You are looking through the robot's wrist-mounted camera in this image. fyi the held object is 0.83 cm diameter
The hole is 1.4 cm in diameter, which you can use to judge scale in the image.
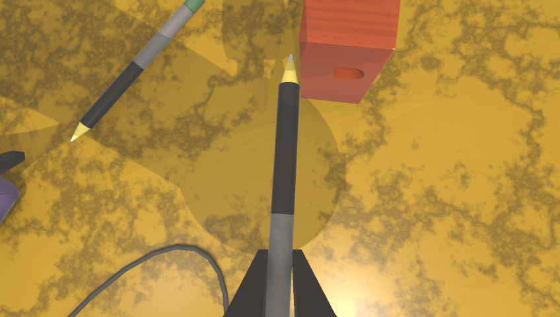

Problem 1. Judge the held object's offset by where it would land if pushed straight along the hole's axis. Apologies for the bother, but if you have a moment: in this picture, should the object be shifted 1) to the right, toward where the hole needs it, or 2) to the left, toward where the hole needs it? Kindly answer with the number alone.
1

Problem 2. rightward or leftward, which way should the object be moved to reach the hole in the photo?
rightward

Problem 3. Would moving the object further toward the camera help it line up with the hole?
No

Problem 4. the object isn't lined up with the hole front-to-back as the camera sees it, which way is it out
forward, toward the camera

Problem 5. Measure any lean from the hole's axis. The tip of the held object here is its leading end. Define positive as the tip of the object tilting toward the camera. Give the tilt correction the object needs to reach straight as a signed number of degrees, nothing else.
7

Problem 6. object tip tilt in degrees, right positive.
-5

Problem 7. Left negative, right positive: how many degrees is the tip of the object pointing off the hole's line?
-5°
